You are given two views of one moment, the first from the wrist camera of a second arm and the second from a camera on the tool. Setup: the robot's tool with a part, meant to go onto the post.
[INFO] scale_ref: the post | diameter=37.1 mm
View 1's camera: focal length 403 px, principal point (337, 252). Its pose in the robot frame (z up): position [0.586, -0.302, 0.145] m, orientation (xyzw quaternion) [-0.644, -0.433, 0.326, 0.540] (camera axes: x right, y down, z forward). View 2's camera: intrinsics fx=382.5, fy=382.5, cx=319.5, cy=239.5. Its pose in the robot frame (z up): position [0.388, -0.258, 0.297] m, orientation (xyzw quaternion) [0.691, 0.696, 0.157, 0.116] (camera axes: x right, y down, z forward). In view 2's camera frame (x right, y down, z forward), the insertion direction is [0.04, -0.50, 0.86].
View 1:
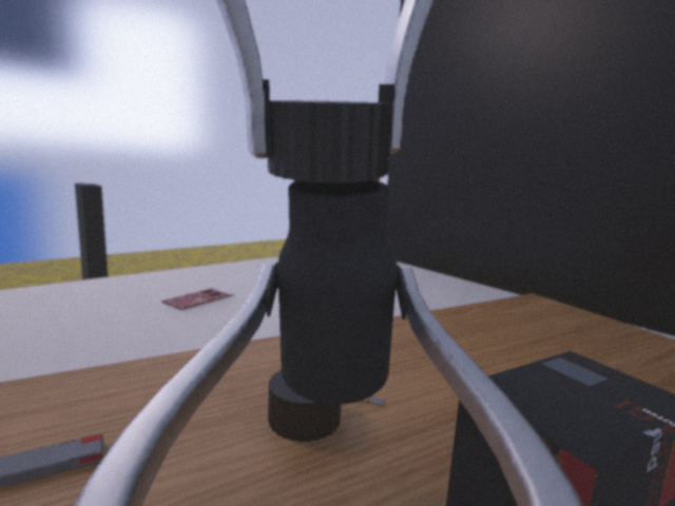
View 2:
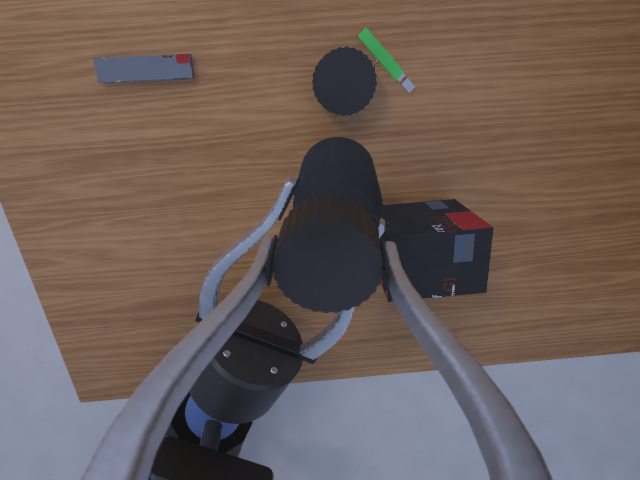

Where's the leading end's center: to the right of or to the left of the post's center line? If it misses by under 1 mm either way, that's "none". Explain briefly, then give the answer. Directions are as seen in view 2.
Leading end at (328, 239), post at (337, 237)
Gap along the axis ≈ 5.1 mm
Pushed straight on, it lands at (328, 234)
Its miss has a component of 8.7 px left
Scale that way ≈ 2.24 px/mm
Offset = 8.7 / 2.24 = 3.9 mm
Answer: Left
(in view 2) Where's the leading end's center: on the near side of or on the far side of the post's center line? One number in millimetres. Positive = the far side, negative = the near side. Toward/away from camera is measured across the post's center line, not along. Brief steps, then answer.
View 2: leading end at (328, 239), post at (337, 237)
View 1: leading end at (328, 171), post at (339, 185)
Let g be the gap along the axis, d the offset away from view 2's camera, and s the offset to the right in view 2
s ≈ -3.9 mm
In view 2 it looks 1.2 mm out along the axis: 0.5 g + 0.87 d + 0.02 s = 1.2
In view 1 it looks 4.9 mm out along the axis: 0.98 g - 0.18 d + 0.09 s = 4.9
Solving: g = 5.1 mm, d = -1.5 mm
Answer: -1.5
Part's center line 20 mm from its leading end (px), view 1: (328, 111)
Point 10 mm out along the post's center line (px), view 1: (340, 157)
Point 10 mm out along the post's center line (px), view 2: (337, 248)
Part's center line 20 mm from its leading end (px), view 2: (327, 265)
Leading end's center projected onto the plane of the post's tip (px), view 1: (327, 185)
